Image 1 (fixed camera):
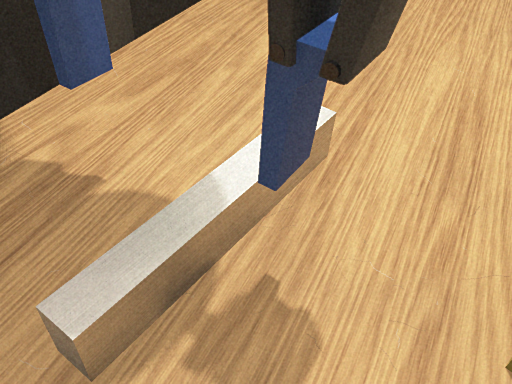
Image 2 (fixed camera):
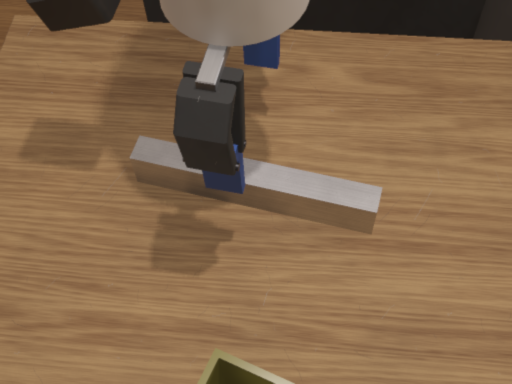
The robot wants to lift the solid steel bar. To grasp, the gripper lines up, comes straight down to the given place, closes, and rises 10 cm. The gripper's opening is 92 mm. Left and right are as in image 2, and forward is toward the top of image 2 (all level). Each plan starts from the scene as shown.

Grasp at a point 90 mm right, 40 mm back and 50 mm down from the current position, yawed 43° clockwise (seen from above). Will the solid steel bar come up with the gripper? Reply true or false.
false

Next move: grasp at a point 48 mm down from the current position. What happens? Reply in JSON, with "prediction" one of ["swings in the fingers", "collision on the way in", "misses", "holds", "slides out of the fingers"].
{"prediction": "holds"}

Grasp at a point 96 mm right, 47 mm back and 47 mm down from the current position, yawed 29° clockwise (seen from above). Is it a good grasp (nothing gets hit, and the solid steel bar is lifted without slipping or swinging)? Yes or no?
No

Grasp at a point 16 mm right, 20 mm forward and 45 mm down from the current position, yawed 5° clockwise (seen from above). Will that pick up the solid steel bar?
No

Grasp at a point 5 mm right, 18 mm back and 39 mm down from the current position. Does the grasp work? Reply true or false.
true

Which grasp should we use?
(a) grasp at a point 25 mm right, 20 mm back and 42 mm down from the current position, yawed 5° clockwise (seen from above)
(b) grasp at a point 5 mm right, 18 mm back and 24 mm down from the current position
(a)

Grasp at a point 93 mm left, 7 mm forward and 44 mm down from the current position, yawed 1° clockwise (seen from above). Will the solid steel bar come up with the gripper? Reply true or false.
false

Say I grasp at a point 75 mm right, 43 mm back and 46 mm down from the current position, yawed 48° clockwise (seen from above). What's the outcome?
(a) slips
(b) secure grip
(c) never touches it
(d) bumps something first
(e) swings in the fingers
e
